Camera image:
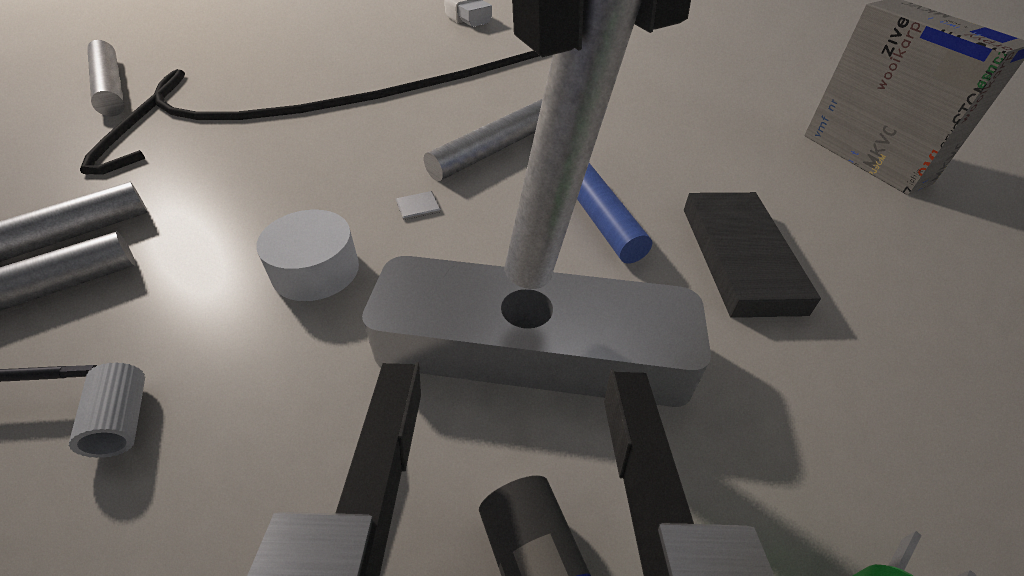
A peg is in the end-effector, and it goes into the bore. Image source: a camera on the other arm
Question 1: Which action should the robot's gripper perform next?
Tilt the peg's rear end 9 degrees left, pivoting on its tip. Then push it straight in.
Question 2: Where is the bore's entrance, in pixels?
(527, 308)
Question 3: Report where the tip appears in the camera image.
(528, 271)
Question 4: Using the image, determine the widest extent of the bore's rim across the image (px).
52 px
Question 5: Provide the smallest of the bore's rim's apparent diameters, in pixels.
39 px
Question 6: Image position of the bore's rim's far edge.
(528, 289)
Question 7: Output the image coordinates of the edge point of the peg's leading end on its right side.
(551, 275)
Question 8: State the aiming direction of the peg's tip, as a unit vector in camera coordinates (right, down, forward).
[-0.17, 0.68, 0.72]
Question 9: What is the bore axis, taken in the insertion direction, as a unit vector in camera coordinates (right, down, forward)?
[-0.02, 0.69, 0.72]
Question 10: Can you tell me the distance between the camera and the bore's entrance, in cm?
17.9 cm
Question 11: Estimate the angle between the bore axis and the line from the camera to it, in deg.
41 degrees
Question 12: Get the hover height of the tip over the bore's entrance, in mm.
18.5 mm
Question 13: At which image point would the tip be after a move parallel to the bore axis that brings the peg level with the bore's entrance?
(525, 309)
